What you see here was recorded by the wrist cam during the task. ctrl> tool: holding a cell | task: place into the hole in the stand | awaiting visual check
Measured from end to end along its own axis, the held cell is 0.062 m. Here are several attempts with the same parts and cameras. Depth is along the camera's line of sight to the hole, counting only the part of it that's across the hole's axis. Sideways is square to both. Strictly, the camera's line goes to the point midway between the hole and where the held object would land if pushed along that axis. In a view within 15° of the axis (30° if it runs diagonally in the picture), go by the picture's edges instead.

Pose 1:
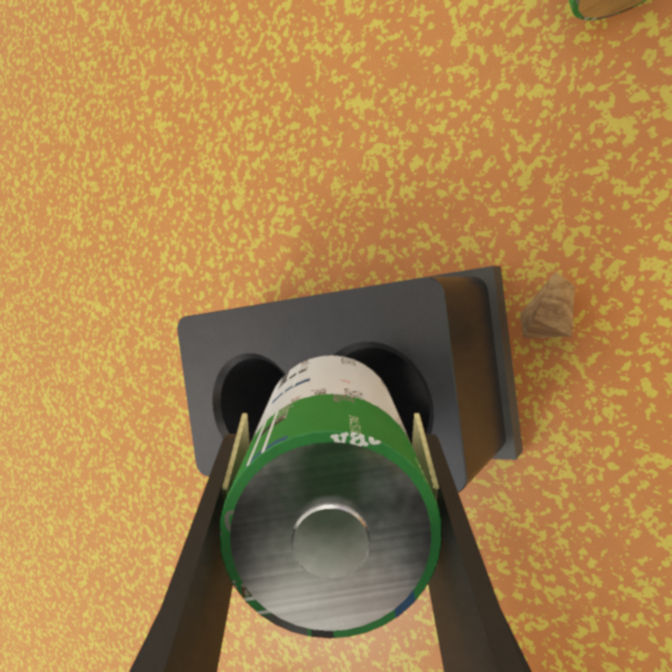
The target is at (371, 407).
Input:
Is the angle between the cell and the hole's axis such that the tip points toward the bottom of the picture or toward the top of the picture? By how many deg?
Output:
up, 16 degrees

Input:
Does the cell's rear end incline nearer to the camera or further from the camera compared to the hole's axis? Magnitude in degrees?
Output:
nearer, 29 degrees

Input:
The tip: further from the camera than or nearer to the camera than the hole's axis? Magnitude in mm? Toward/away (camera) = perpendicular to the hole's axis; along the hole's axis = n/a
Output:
further, 1.4 mm

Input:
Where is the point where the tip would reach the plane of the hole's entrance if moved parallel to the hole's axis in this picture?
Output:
(364, 403)

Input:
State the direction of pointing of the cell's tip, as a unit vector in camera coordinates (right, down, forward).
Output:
[-0.01, -0.14, 0.99]

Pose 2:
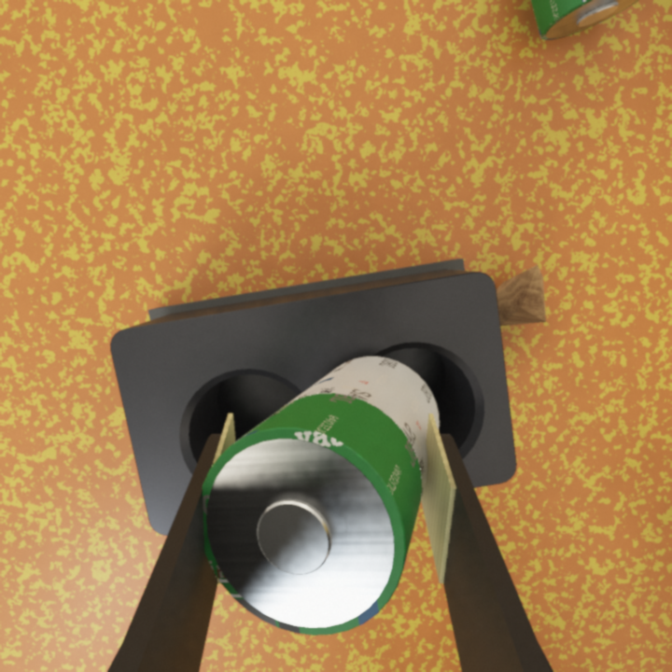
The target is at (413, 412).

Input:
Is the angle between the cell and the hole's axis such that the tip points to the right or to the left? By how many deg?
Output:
right, 15 degrees

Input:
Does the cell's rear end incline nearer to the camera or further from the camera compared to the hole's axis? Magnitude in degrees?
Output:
nearer, 6 degrees

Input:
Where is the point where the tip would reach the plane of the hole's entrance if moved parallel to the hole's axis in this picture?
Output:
(373, 412)

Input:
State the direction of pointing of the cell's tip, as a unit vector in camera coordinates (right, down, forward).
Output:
[0.27, -0.13, 0.95]

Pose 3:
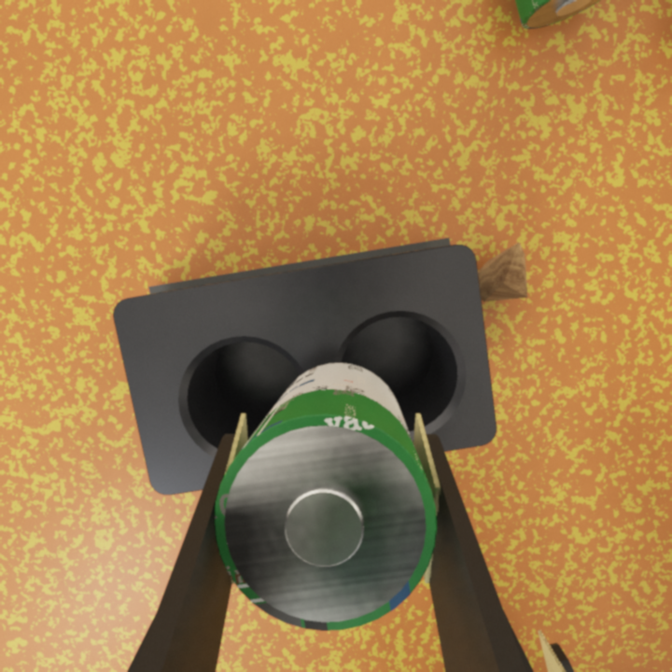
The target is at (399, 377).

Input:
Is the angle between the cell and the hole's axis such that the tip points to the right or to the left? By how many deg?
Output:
right, 3 degrees

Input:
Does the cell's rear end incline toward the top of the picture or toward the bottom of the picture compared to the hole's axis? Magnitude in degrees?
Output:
up, 4 degrees

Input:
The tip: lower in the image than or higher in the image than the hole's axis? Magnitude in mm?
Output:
lower, 9.6 mm

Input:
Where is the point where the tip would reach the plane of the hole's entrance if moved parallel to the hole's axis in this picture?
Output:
(338, 410)

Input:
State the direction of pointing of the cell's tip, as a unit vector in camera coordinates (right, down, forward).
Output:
[0.04, -0.07, 1.00]

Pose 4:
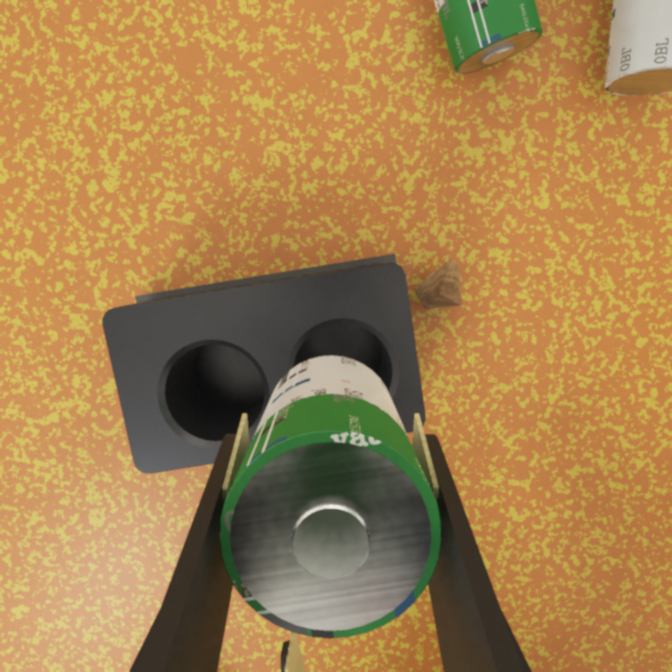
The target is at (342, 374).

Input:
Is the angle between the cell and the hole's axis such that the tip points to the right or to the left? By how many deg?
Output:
0 degrees

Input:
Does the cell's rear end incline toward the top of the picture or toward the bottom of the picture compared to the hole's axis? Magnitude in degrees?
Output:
0 degrees

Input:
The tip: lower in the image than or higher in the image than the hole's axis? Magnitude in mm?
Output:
lower, 2.3 mm

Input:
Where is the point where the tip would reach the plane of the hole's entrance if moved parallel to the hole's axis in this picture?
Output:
(330, 380)

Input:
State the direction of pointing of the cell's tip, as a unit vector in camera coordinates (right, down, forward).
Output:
[-0.01, -0.14, 0.99]

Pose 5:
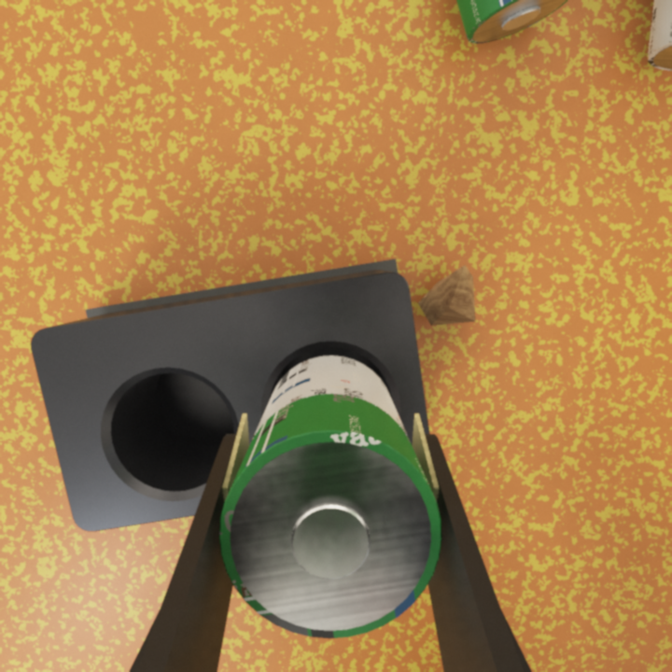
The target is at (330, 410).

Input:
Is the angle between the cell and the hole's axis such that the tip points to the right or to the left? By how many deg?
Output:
0 degrees

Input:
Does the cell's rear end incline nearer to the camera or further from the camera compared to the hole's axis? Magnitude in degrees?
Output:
0 degrees

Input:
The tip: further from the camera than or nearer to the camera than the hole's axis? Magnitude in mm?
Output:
0.0 mm

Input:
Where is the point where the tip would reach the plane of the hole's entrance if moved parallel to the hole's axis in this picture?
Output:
(330, 410)

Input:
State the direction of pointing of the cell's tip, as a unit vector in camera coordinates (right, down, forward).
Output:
[-0.01, -0.14, 0.99]
